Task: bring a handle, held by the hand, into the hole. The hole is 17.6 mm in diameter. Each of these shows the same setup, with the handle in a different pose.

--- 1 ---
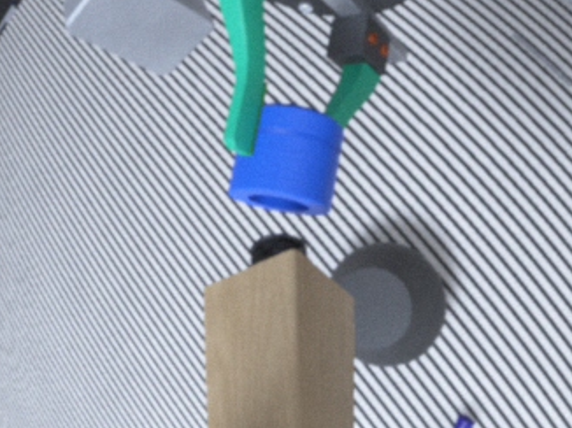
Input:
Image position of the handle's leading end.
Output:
(278, 249)

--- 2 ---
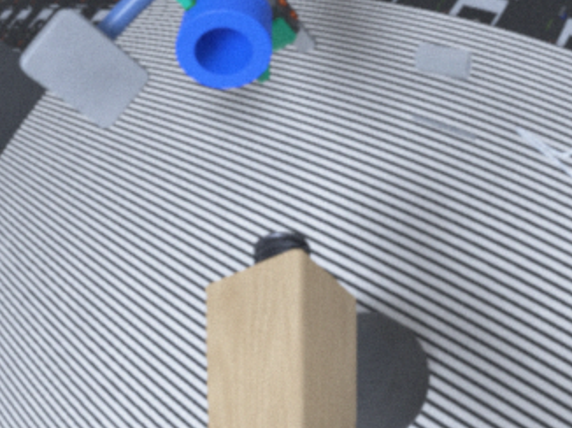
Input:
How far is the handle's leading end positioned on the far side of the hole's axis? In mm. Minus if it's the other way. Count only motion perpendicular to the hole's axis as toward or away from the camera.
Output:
28
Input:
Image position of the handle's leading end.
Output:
(282, 247)

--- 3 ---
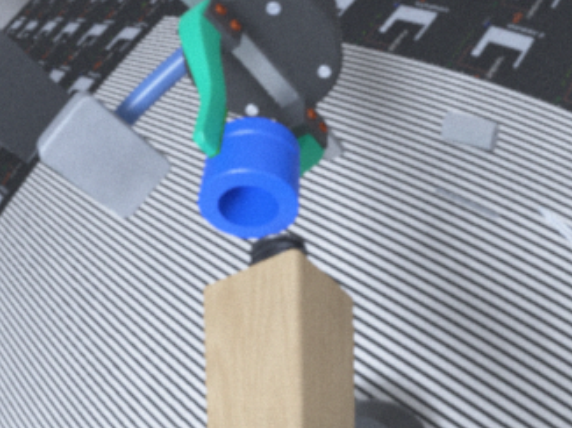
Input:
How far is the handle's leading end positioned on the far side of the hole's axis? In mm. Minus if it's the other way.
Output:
3
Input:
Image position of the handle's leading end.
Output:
(278, 249)

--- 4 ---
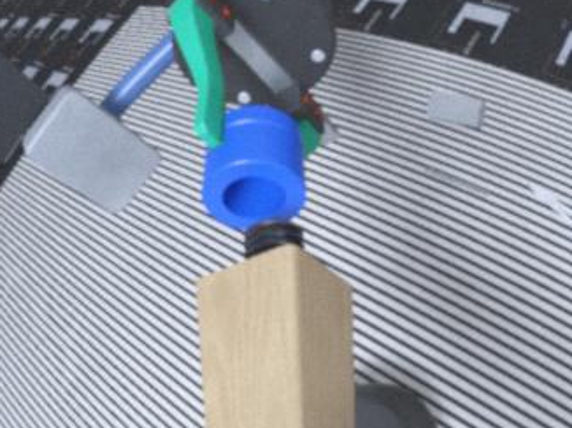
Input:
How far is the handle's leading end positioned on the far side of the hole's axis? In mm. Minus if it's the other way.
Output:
0
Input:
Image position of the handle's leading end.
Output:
(273, 233)
